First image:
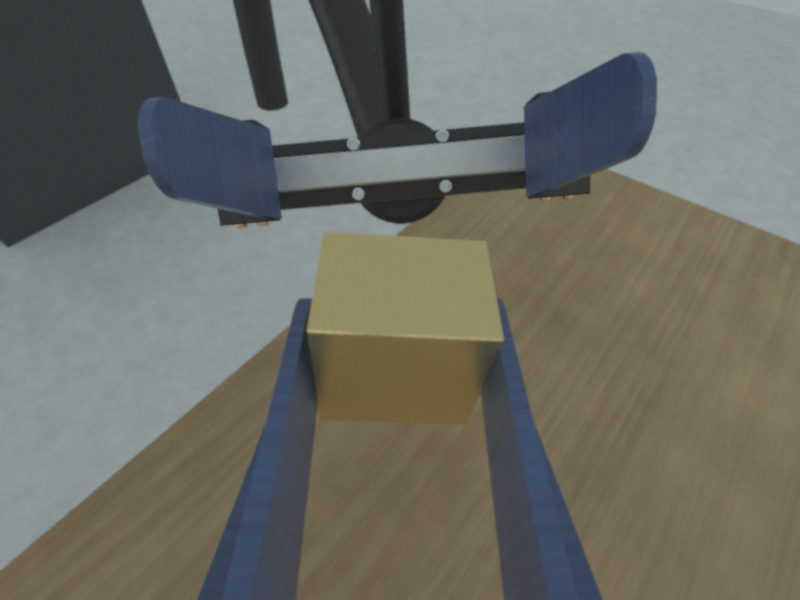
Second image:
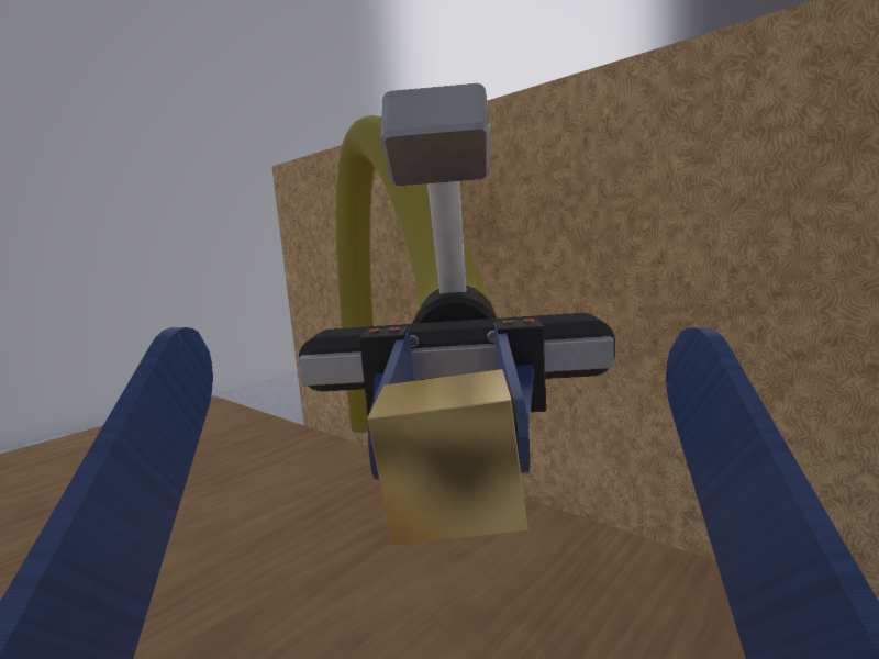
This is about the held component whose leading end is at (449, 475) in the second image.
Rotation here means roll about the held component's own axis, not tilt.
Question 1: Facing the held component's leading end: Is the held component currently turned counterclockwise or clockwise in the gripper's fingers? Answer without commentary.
Counterclockwise
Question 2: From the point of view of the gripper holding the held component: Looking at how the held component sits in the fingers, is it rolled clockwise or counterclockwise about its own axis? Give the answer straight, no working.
Clockwise
